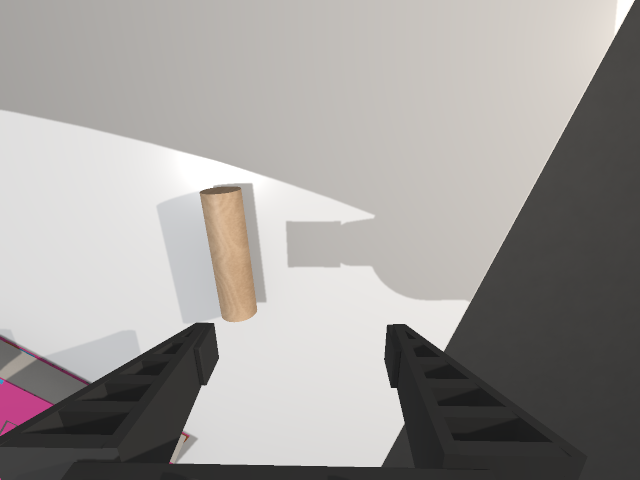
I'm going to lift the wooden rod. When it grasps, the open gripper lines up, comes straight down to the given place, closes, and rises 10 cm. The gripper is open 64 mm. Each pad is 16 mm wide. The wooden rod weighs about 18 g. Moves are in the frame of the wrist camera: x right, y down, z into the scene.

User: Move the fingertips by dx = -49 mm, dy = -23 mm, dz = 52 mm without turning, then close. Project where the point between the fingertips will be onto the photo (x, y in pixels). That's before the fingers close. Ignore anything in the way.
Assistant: [217, 269]

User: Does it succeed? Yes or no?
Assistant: No

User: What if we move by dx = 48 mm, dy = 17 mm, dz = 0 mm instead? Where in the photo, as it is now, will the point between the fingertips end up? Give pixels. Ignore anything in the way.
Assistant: [426, 386]

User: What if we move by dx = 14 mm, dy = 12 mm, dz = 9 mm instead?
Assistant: [335, 363]

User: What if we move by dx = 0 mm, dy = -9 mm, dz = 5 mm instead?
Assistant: [301, 314]

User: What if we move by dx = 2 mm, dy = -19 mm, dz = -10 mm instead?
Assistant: [304, 295]

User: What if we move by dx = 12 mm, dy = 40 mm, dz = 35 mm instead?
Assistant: [330, 400]

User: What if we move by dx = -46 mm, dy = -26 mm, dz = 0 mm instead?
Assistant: [178, 271]
